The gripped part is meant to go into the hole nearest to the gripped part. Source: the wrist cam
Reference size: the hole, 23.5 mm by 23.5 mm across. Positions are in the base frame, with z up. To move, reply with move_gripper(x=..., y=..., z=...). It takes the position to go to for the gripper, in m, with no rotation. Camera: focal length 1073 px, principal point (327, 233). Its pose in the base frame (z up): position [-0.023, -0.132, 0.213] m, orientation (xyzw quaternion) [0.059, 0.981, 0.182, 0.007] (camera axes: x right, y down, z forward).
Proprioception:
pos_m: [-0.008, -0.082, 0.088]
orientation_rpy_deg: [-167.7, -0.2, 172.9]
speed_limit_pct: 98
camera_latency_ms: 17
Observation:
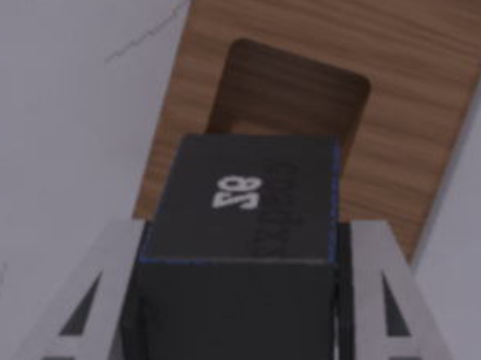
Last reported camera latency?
17 ms
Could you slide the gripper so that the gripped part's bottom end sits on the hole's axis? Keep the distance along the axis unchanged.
move_gripper(x=-0.011, y=-0.085, z=0.088)
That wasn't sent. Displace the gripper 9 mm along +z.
move_gripper(x=-0.008, y=-0.082, z=0.097)
